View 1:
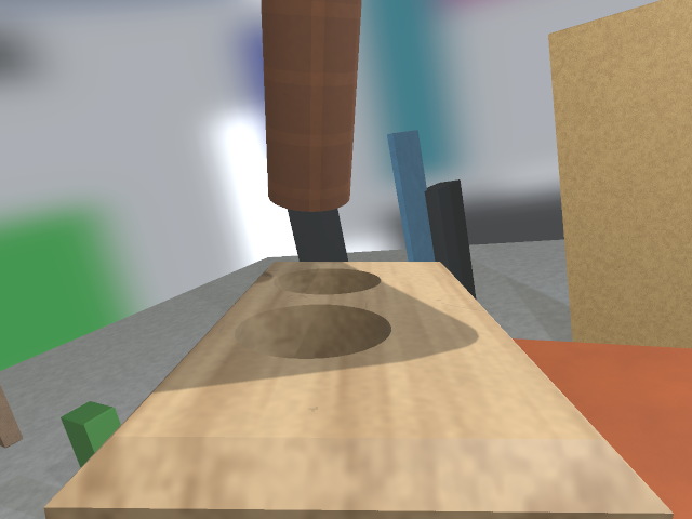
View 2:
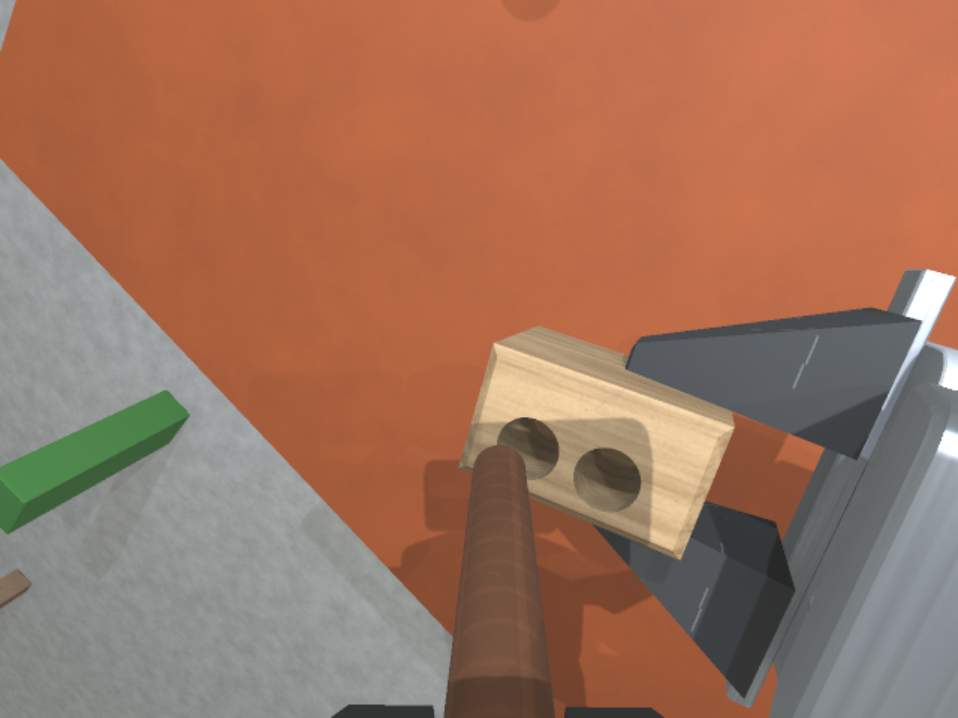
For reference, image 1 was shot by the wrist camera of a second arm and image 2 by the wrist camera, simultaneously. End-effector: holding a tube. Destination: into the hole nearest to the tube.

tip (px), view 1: (309, 195)
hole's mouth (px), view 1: (327, 279)
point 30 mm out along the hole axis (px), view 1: (323, 23)
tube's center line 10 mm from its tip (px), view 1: (310, 114)
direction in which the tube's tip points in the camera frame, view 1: [-0.06, 0.86, 0.50]
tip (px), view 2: (499, 470)
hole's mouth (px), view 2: (527, 448)
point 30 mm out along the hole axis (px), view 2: (479, 499)
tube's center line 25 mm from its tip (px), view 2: (499, 526)
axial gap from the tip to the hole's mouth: 10.6 mm
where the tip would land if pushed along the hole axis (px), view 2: (514, 454)
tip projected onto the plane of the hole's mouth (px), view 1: (311, 275)
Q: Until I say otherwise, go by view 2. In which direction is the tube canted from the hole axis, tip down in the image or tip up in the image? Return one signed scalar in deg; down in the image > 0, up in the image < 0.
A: -1
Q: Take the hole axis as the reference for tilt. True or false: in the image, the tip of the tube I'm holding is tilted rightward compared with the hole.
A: False
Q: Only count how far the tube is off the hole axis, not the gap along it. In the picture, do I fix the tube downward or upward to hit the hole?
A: Fix it upward in the picture.
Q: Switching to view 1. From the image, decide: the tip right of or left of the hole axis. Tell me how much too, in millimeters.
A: 2.1 mm left
